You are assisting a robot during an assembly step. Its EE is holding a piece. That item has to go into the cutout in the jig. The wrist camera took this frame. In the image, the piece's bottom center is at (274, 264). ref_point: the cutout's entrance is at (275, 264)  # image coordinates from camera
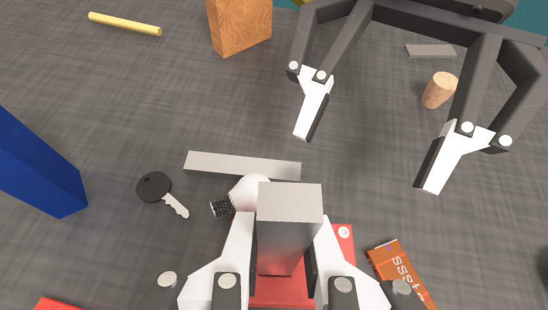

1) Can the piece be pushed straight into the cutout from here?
Yes. It's lined up and straight, so push it straight in.

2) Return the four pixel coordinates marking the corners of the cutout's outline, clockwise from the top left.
(259, 253), (290, 254), (290, 276), (258, 275)

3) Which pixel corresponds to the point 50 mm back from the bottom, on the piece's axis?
(280, 239)

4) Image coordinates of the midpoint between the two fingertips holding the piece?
(280, 225)

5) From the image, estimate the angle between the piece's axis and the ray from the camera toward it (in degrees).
9.9°

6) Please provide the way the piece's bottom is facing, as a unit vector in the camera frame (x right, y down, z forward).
[-0.04, 0.52, 0.85]

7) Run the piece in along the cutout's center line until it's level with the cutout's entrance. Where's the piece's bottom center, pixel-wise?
(274, 264)
